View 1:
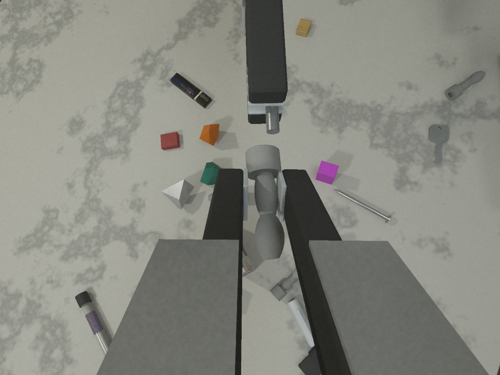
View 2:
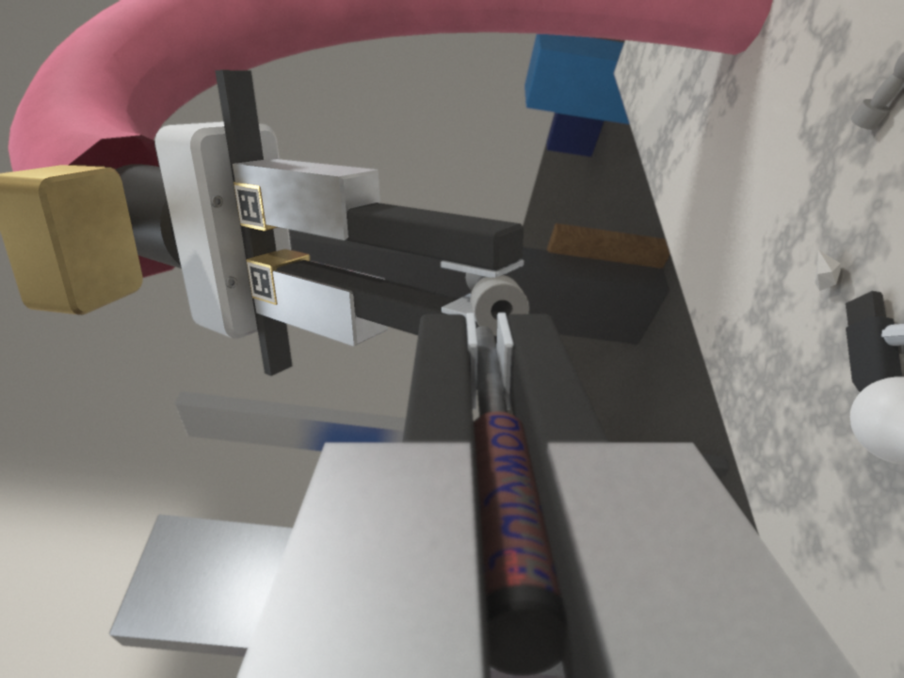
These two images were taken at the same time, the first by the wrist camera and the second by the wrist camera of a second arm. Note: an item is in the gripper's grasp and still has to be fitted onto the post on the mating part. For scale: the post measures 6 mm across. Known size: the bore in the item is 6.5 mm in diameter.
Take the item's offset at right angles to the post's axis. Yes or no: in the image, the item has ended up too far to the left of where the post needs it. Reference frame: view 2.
No
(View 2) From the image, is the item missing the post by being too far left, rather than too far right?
No
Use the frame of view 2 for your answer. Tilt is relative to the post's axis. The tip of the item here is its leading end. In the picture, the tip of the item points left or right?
right
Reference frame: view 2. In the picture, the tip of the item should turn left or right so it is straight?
left
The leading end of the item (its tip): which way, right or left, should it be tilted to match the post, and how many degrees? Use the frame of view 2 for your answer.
Left, 5°
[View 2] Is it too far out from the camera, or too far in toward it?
Too far in toward the camera, 3.6 mm.
